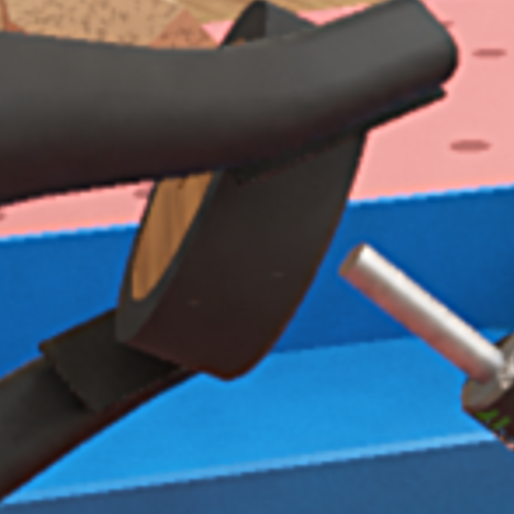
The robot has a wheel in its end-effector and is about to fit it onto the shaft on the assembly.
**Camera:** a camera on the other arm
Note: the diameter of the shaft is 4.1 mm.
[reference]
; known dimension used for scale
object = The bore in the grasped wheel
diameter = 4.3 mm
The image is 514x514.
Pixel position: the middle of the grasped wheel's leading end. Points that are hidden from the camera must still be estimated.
[296, 215]

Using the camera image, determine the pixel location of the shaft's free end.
[351, 259]

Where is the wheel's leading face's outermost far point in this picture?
[267, 191]

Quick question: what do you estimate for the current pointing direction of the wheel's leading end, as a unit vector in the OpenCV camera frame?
[0.88, 0.35, 0.31]

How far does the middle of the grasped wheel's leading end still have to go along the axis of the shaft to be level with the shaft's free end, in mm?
6.7 mm

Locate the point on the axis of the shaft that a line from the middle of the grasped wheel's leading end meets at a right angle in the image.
[301, 219]

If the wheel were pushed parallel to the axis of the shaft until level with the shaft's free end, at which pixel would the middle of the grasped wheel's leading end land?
[346, 255]

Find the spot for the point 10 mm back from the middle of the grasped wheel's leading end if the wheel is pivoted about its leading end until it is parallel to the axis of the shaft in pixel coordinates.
[219, 154]

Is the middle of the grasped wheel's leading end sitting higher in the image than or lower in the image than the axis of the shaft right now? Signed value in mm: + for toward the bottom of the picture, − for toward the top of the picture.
0.0

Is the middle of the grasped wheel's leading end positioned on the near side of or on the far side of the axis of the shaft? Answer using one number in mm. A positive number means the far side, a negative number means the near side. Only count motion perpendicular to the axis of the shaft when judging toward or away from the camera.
2.4

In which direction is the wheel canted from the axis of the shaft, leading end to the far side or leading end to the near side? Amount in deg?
0°

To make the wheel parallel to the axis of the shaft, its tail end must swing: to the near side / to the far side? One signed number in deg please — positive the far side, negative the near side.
0
